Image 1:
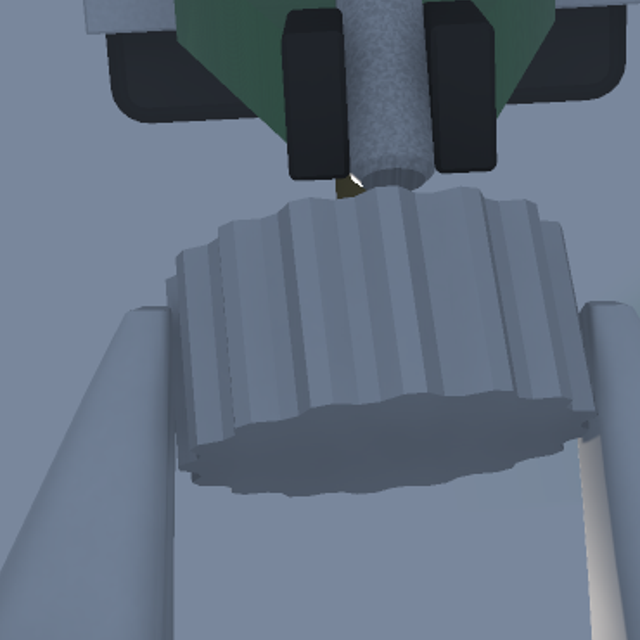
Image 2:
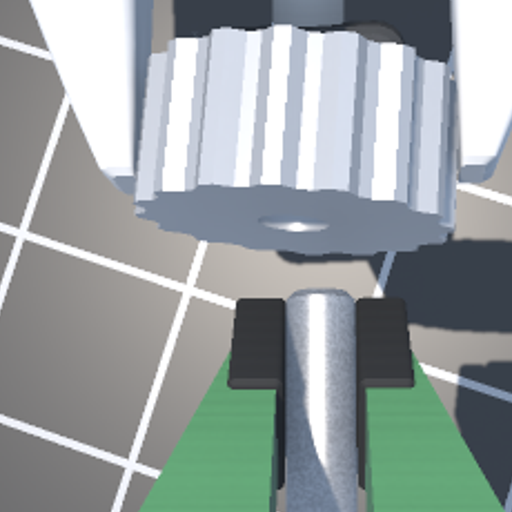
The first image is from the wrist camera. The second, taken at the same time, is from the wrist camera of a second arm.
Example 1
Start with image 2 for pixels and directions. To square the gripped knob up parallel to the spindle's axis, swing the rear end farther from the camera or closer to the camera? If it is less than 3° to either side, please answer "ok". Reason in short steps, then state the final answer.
Leading end at (293, 223)
10 mm back along its center line: (300, 131)
If it were straight, that would be at (293, 131)
The difference has a component of 0.1 px farther from the camera
At about 2.5 px/mm, that's 0.1 / 2.5 = 0.0 mm
Its rear end leans asin(0.0 / 10) = 0° that way
=> ok
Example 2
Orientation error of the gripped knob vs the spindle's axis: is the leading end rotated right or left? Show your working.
Leading end at (293, 223)
10 mm back along its center line: (300, 131)
If it were straight, that would be at (293, 131)
The difference has a component of 6.7 px right
At about 9.38 px/mm, that's 6.7 / 9.38 = 0.7 mm
Its rear end leans asin(0.7 / 10) = 4° that way, so its leading end points left
=> Left
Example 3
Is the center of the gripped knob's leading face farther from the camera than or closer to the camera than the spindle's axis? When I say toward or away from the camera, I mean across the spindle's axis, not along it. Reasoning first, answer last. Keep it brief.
Leading end at (293, 223), spindle at (320, 292)
Gap along the axis ≈ 7.0 mm
Pushed straight on, it lands at (293, 289)
Its miss has a component of 3.0 px closer to the camera
Scale that way ≈ 1.53 px/mm
Offset = 3.0 / 1.53 = 2.0 mm
=> Closer
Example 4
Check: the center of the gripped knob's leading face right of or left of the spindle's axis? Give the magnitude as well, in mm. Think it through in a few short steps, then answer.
Leading end at (293, 223), spindle at (320, 292)
Gap along the axis ≈ 7.0 mm
Pushed straight on, it lands at (293, 289)
Its miss has a component of 27.7 px left
Scale that way ≈ 9.6 px/mm
Offset = 27.7 / 9.6 = 2.9 mm
=> Left, 2.9 mm
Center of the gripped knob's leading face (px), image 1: (364, 267)
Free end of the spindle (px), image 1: (393, 181)
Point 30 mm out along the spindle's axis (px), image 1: (415, 537)
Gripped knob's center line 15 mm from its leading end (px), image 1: (386, 441)
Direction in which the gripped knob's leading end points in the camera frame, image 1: [-0.10, -0.91, 0.39]
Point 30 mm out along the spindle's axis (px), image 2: (320, 22)
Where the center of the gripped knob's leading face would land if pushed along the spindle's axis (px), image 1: (360, 192)
